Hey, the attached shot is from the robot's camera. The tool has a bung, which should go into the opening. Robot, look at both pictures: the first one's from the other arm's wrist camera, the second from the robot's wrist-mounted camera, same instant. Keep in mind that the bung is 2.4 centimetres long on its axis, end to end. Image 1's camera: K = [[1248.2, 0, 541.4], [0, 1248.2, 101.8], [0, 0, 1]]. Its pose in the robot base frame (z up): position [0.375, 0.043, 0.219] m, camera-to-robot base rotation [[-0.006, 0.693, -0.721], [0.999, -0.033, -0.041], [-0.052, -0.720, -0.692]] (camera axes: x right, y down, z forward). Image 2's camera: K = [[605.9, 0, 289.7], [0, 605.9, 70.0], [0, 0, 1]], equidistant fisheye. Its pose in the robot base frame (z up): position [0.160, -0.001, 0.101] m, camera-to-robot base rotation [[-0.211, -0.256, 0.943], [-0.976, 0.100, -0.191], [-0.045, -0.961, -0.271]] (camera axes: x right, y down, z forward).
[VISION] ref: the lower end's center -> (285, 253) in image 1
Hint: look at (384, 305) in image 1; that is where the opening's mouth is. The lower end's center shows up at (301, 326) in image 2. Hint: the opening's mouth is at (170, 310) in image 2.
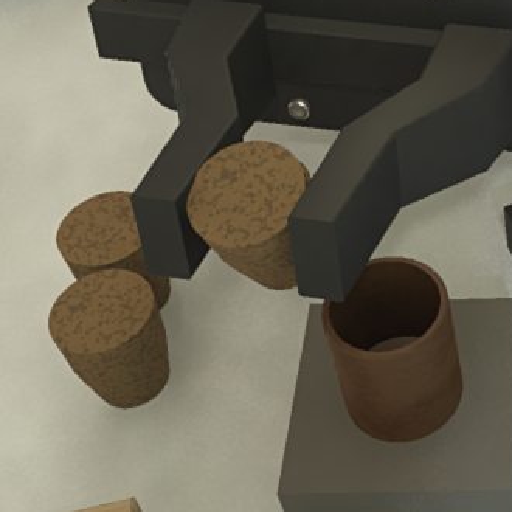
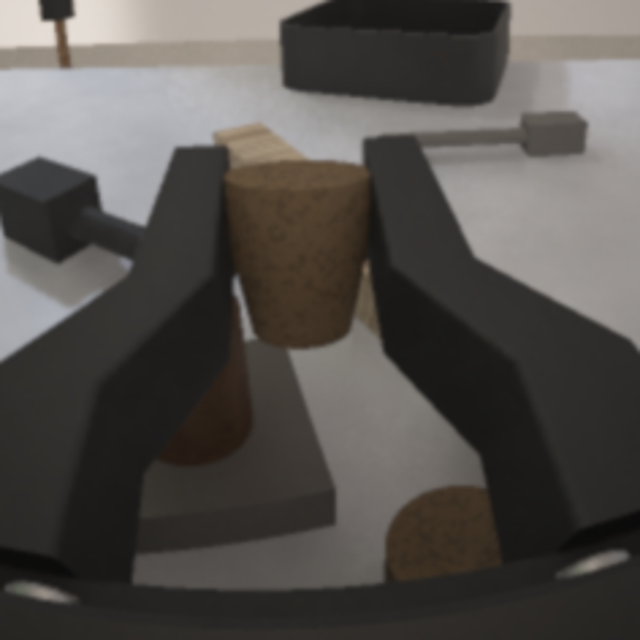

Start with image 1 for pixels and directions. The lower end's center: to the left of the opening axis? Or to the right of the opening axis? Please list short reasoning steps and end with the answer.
Lower end at (285, 253), opening at (384, 305)
Gap along the axis ≈ 1.9 mm
Pushed straight in, it lands at (287, 260)
Its miss has a component of 82.0 px to the left
Scale that way ≈ 5.59 px/mm
Offset = 82.0 / 5.59 = 14.7 mm
Answer: left

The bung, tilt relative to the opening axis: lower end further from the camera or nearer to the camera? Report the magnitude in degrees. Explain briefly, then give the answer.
If it were straight, the bung would be seen about 42° from end-on
It's seen about 31° from end-on
Its upper end leans 42 - 31 = 11° nearer to the camera, so its lower end points further from the camera
Answer: 11° further

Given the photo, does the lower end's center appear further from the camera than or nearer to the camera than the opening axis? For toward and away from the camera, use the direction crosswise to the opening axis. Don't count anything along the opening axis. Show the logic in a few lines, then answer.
Image 1: lower end at (285, 253), opening at (384, 305)
Image 2: lower end at (301, 326), opening at (170, 310)
Let g be the gap along the axis, d the offset away from image 1's camera, and s the offset to the right in image 1
s ≈ -14.7 mm
In image 1 it looks 13.6 mm out along the axis: 0.62 g + 0.79 d + 0.04 s = 13.6
In image 2 it looks -5.9 mm out along the axis: 0.8 g - 0.58 d - 0.16 s = -5.9
Solving: g = 1.7 mm, d = 16.6 mm
Answer: further

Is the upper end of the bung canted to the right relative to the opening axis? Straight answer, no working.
no
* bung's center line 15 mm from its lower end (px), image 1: (261, 216)
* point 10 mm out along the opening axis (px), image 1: (376, 270)
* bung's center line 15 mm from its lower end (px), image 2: (299, 232)
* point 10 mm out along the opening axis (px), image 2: (161, 260)
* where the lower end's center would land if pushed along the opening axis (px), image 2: (302, 336)
